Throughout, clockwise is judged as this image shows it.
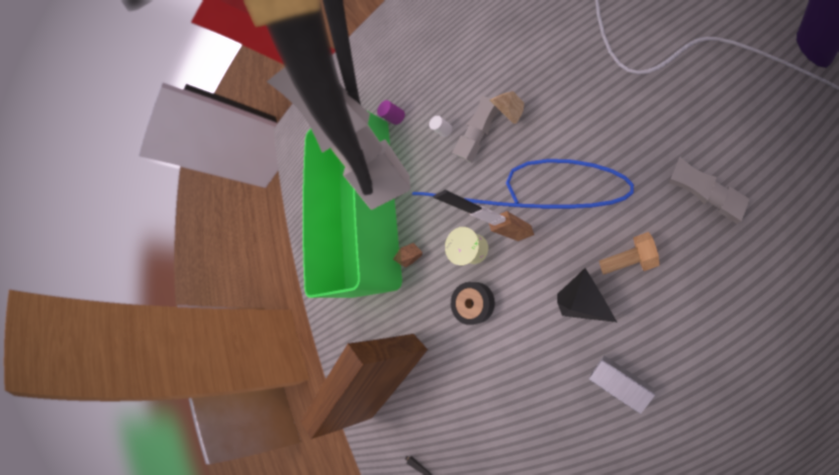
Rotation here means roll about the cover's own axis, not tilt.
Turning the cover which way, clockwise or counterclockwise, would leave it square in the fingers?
Clockwise
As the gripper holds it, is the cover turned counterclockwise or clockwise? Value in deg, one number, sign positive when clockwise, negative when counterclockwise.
-10
